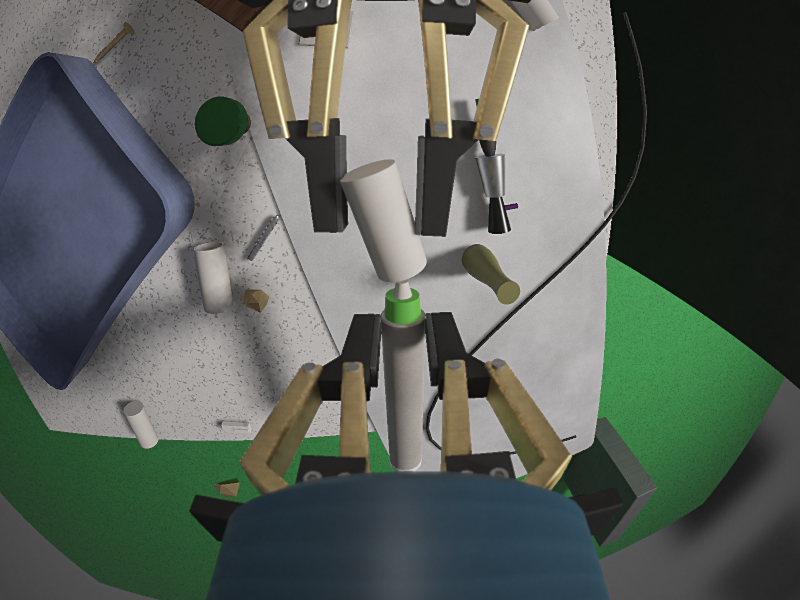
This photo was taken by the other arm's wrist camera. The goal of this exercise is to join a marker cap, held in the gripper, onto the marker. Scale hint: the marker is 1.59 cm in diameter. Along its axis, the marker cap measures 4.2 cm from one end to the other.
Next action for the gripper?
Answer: Swing the marker cap's back end 16° right and 6° to the far side, pivoting on its leading end. Shift the marker cap 0.8 mm to the far side. Then push it straight on.
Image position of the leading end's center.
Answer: [401, 267]
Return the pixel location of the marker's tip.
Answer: [402, 281]
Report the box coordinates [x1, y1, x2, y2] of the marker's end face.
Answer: [396, 278, 407, 283]
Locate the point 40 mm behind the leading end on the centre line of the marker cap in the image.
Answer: [368, 174]
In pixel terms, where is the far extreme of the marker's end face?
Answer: [402, 278]
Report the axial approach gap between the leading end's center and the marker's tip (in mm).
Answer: 6.5 mm
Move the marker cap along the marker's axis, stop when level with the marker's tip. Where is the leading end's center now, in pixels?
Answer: [402, 282]
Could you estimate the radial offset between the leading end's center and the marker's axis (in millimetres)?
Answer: 0.8 mm
